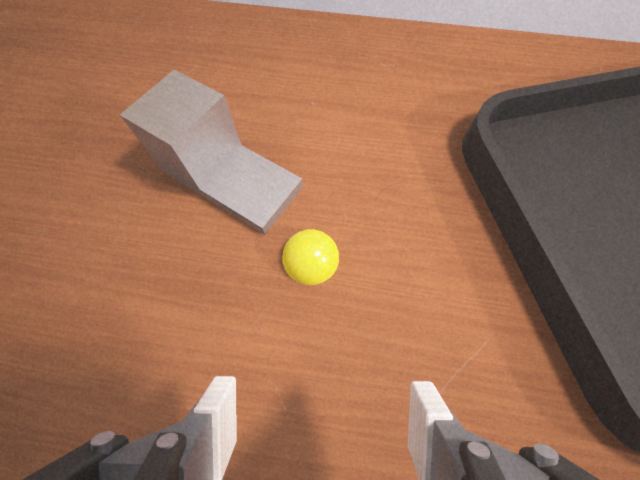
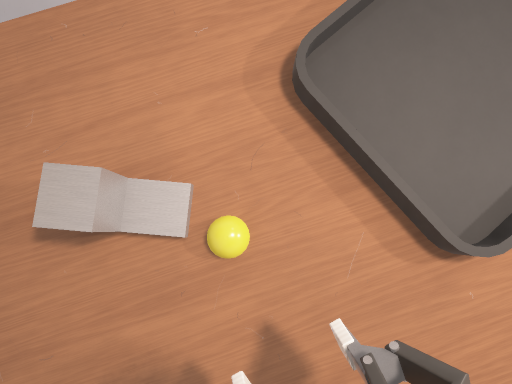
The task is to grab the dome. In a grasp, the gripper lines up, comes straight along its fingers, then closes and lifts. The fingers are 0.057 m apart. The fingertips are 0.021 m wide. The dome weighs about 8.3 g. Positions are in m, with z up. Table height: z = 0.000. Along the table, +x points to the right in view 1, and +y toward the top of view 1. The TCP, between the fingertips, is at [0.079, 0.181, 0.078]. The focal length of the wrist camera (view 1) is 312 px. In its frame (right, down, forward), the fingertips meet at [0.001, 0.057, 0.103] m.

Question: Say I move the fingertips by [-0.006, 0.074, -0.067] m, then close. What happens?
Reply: It slips out of the fingers as they lift.
